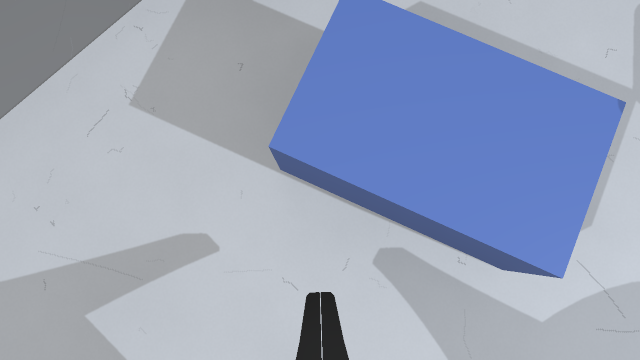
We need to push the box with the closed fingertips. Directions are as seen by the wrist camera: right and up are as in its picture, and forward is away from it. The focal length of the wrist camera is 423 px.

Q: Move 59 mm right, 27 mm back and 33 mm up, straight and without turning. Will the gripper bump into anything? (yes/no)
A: no

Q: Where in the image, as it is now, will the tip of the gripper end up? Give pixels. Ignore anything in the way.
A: (614, 166)

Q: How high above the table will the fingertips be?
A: 58 mm

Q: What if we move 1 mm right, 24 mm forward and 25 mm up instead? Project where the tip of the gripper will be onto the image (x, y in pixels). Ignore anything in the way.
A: (321, 199)

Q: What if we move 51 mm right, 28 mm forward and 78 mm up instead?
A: (475, 37)

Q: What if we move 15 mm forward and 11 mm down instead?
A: (320, 317)

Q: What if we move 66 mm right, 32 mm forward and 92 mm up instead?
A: (514, 0)
